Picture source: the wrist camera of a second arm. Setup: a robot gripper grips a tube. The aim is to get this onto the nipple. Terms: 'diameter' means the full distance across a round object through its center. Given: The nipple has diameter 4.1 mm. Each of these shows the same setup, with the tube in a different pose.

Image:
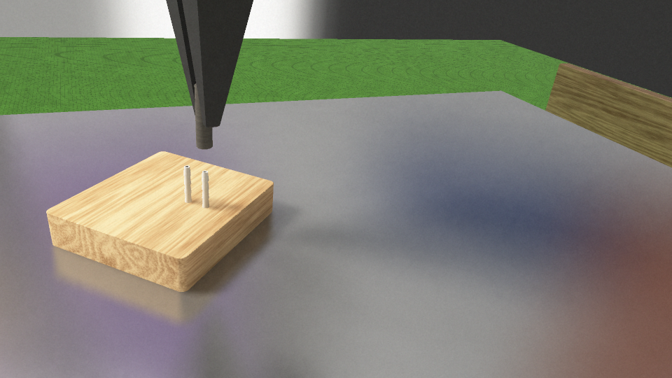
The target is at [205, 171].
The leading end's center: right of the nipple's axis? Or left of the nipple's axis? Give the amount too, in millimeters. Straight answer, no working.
0 mm

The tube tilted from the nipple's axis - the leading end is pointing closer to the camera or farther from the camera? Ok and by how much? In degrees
0 degrees

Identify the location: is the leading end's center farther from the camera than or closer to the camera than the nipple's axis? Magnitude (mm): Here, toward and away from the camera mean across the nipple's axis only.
0 mm

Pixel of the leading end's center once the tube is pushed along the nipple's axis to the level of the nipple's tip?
[205, 171]

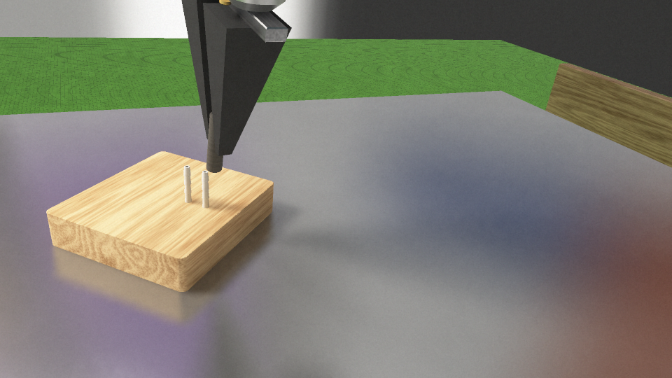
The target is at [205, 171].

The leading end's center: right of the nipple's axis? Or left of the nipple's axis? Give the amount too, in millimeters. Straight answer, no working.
Right, 5 mm

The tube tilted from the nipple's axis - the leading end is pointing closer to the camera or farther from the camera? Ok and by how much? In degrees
Farther, 10 degrees

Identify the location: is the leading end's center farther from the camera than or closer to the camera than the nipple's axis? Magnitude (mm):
Closer, 1 mm

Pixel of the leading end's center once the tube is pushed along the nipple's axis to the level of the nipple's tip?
[214, 172]

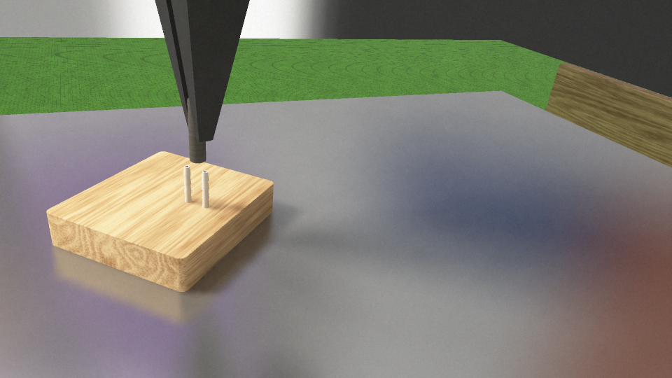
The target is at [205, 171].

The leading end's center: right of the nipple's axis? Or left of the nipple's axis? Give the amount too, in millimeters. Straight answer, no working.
Left, 4 mm

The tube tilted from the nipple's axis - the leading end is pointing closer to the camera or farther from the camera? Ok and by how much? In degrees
0 degrees

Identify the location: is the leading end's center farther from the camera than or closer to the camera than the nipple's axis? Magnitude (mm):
Closer, 4 mm

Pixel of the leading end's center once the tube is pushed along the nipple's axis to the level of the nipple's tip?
[198, 175]

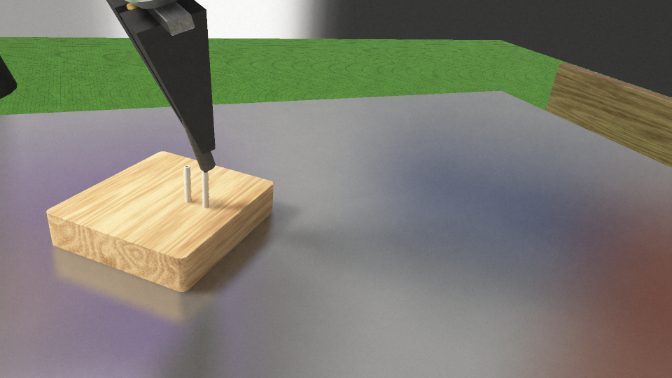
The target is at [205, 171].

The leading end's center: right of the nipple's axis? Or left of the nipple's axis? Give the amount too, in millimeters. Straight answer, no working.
Right, 2 mm

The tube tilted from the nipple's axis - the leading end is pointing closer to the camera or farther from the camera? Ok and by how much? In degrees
Farther, 11 degrees

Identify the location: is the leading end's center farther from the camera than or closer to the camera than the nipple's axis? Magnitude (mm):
Farther, 1 mm

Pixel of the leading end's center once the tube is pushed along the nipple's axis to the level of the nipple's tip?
[208, 171]

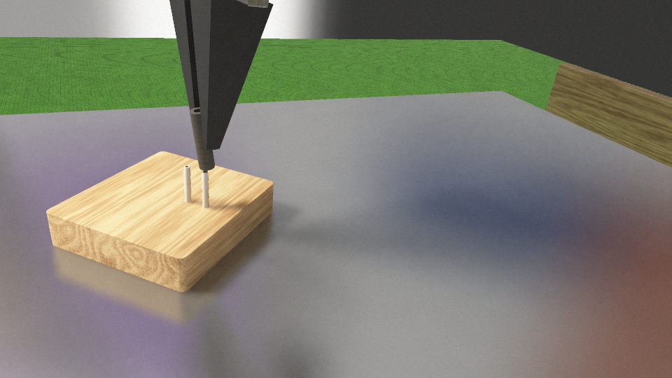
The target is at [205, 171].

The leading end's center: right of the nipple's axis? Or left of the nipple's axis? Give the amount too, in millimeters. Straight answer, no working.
Right, 1 mm

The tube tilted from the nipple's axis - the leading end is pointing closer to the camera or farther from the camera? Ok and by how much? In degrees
Farther, 4 degrees

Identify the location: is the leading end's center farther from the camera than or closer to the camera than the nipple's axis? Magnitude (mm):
Farther, 1 mm

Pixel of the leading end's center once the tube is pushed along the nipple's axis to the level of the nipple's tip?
[207, 170]

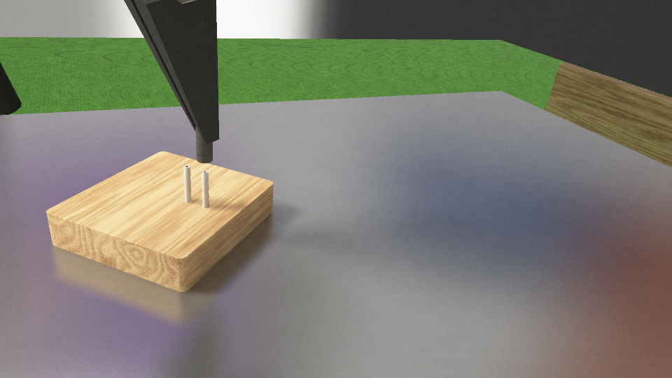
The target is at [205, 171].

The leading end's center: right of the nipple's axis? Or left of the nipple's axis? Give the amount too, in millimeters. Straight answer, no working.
0 mm

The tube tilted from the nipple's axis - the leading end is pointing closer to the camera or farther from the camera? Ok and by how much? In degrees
Farther, 1 degree

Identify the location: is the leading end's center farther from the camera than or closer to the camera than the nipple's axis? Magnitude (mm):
Closer, 2 mm

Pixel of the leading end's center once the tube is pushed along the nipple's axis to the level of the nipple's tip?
[204, 173]

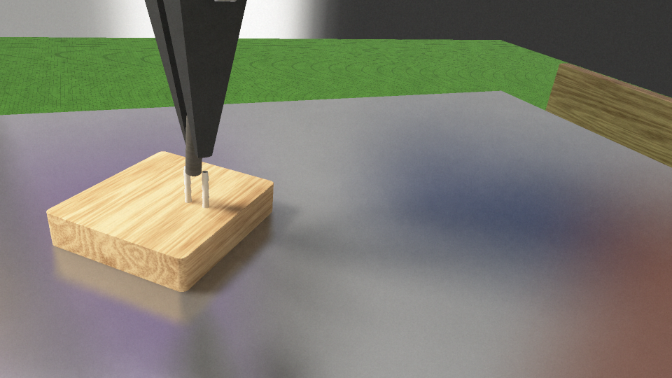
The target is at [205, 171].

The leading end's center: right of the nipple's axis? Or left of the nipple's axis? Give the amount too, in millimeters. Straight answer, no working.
Left, 6 mm

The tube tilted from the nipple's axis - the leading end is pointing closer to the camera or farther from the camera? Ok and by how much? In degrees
Farther, 9 degrees

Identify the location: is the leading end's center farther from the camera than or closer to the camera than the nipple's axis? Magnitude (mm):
Closer, 2 mm

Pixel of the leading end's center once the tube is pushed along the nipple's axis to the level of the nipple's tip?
[193, 173]

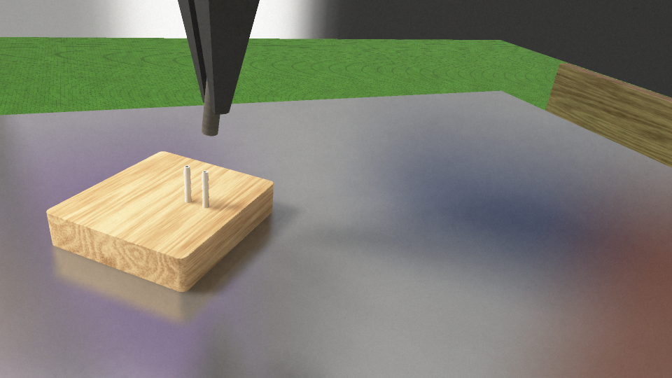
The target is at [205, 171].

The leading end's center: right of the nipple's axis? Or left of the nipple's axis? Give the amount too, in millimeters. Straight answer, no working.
Right, 3 mm

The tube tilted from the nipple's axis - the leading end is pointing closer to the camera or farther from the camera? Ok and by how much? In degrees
Farther, 2 degrees

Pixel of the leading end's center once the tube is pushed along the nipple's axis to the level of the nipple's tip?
[210, 172]
